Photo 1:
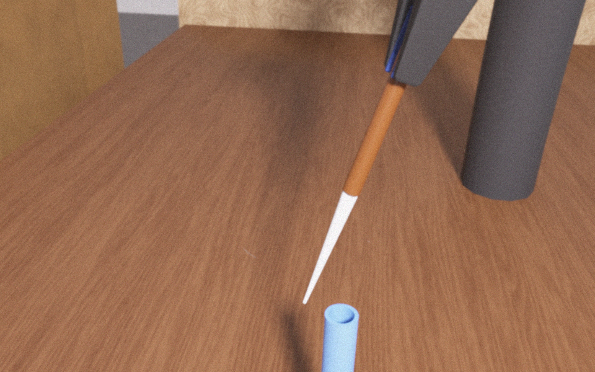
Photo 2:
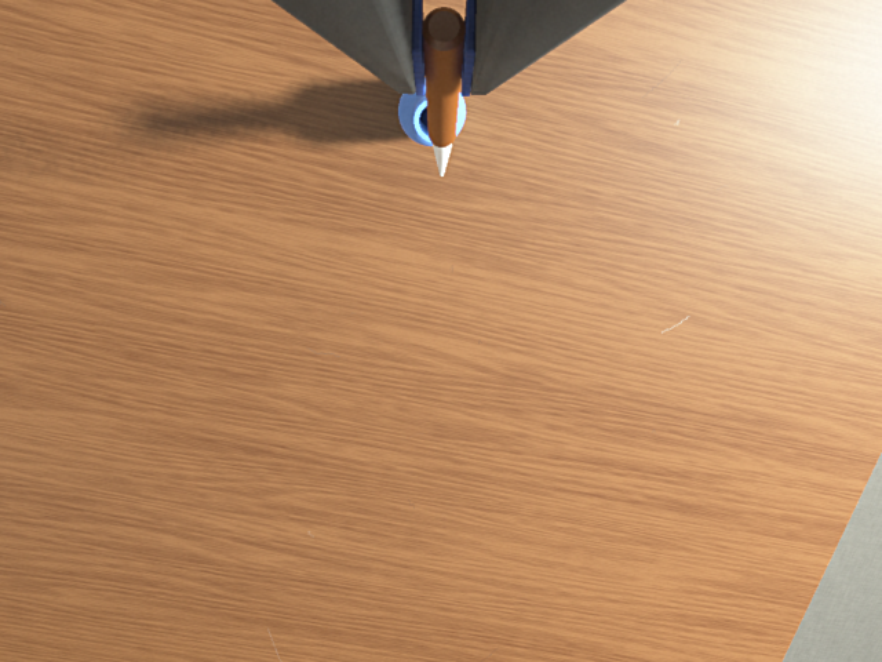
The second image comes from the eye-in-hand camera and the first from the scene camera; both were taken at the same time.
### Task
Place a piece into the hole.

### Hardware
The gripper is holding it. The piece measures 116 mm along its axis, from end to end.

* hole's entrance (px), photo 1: [341, 314]
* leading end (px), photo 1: [304, 302]
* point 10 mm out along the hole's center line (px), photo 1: [343, 295]
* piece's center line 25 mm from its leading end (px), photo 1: [326, 250]
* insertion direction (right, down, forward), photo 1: [-0.03, 0.89, 0.46]
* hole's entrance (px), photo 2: [435, 120]
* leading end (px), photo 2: [441, 174]
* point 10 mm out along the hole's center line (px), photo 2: [436, 122]
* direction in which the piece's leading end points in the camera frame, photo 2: [0.00, -0.02, 1.00]
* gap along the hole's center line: 8.5 mm
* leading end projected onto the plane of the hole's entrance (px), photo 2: [440, 171]
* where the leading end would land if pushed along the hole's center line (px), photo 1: [303, 319]
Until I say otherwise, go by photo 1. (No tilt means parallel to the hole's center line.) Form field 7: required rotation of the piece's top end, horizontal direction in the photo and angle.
Left, 17.3°
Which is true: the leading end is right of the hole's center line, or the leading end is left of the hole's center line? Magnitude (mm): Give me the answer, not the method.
15.1 mm left
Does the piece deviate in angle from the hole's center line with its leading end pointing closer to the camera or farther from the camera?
closer
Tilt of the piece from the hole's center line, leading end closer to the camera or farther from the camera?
closer
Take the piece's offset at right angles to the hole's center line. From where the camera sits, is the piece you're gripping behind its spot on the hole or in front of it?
In front
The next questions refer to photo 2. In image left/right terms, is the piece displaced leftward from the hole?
No
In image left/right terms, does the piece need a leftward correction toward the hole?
Yes
